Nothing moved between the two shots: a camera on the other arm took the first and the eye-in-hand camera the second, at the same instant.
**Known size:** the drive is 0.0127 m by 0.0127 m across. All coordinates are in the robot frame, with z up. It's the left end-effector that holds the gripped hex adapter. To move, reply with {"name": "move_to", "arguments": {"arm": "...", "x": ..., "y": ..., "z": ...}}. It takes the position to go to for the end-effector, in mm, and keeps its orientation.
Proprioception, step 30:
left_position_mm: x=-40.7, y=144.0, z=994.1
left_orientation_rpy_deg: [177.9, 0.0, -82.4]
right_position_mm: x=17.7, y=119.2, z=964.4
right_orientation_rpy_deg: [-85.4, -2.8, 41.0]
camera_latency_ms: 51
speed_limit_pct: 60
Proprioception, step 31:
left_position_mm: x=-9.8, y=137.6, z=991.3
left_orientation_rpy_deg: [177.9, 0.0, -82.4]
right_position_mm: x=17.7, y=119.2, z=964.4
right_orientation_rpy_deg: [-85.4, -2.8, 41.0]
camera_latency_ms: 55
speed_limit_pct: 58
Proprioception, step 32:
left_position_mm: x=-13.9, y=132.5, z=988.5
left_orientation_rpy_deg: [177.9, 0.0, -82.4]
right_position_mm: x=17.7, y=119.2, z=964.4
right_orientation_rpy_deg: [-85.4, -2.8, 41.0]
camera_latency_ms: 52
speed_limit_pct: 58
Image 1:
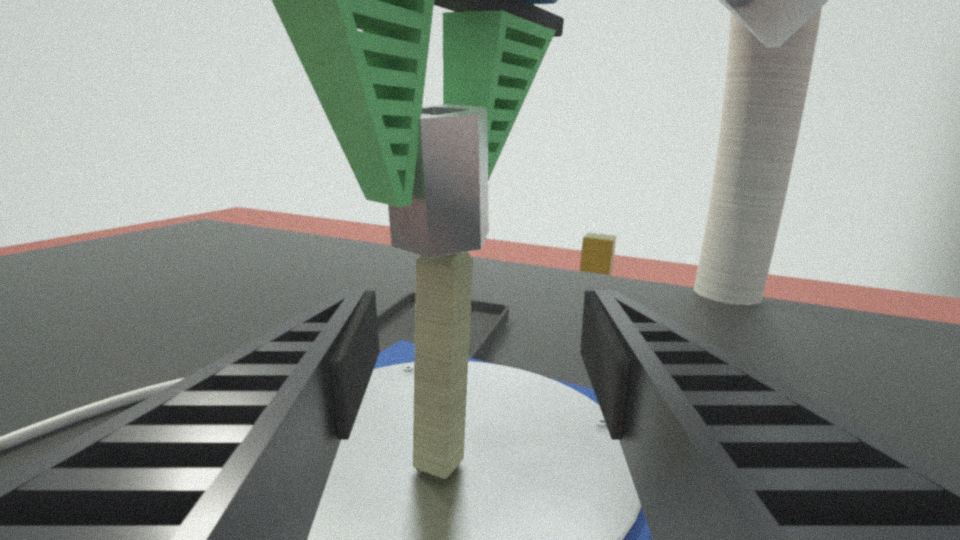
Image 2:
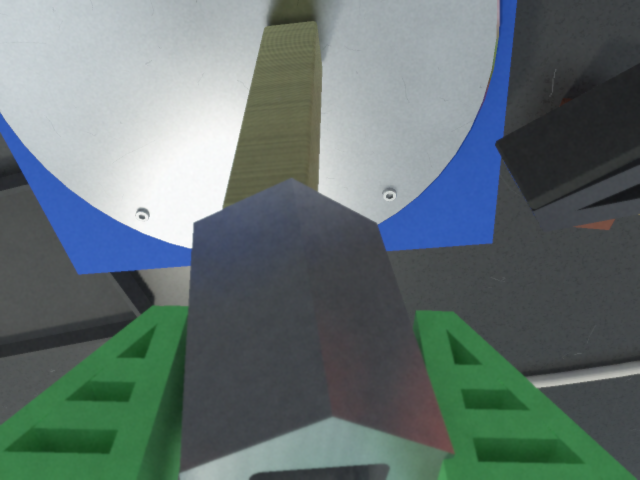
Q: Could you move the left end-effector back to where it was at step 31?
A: {"name": "move_to", "arguments": {"arm": "left", "x": -9.8, "y": 137.6, "z": 991.3}}

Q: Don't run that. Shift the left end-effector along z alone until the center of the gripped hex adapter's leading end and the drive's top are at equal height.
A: {"name": "move_to", "arguments": {"arm": "left", "x": -13.9, "y": 132.5, "z": 984.0}}
